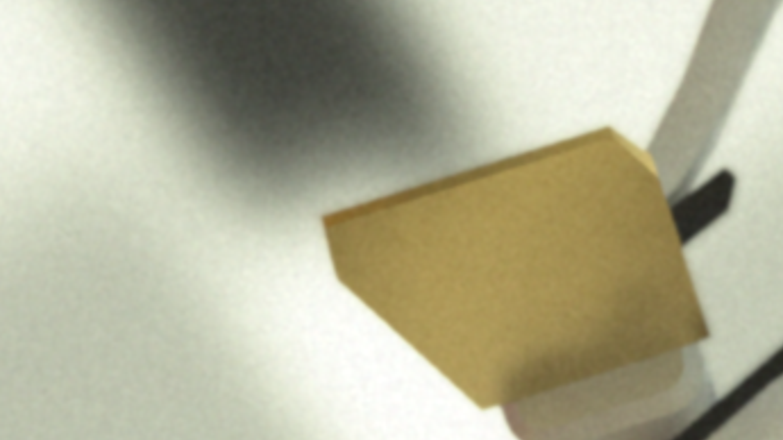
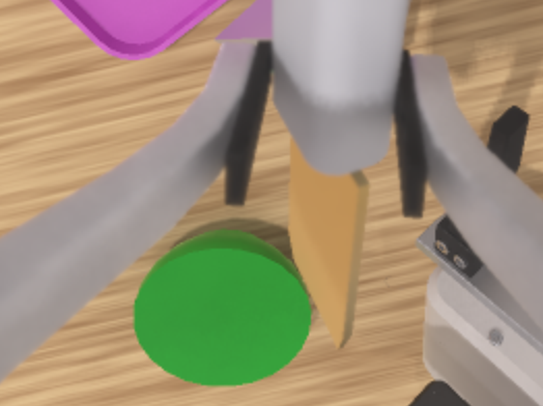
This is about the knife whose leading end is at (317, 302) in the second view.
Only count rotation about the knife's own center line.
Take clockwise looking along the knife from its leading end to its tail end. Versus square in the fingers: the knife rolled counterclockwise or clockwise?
Clockwise
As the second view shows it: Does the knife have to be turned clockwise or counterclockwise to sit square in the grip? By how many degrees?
28° clockwise
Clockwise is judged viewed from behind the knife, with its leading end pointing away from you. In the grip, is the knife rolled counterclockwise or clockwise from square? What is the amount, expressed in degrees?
28° counterclockwise
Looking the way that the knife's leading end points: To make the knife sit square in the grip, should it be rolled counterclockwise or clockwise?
Clockwise
